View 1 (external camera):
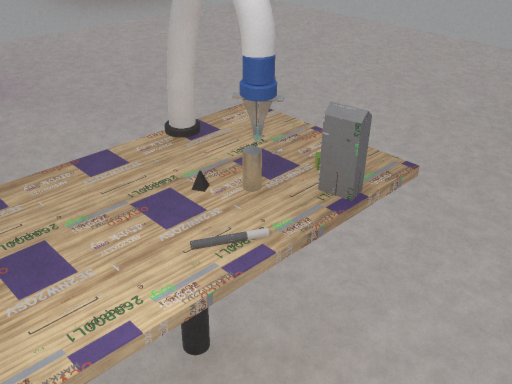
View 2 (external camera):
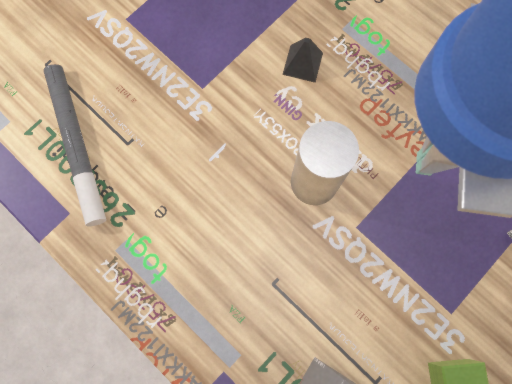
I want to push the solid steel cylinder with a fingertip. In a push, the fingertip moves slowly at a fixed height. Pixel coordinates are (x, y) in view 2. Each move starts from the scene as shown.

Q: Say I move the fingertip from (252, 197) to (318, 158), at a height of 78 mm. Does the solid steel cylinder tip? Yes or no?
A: Yes

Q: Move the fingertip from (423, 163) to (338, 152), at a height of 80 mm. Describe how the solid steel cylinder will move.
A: It starts to tip over.

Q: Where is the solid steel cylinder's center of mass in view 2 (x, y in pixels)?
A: (320, 167)
